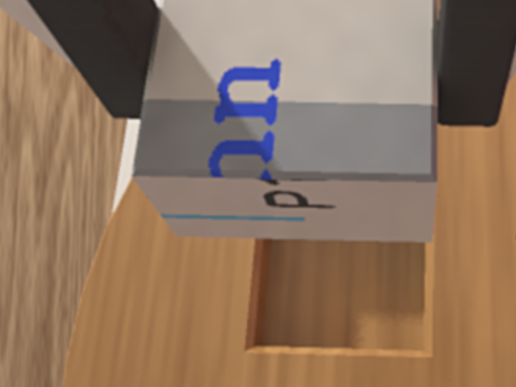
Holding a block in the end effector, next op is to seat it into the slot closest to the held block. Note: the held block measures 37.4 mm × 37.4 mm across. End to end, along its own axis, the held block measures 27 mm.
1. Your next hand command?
It's lined up and straight, so guide it straight in.
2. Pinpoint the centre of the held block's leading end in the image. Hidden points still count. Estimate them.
(313, 123)
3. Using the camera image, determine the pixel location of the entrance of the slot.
(343, 261)
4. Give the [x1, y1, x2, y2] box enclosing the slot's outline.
[252, 180, 426, 349]
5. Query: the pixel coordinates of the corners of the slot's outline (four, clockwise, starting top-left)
(267, 180), (426, 184), (424, 349), (252, 344)
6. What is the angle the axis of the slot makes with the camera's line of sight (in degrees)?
15°
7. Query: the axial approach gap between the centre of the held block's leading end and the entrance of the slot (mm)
82 mm
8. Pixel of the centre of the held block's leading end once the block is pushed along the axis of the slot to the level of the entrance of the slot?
(342, 261)
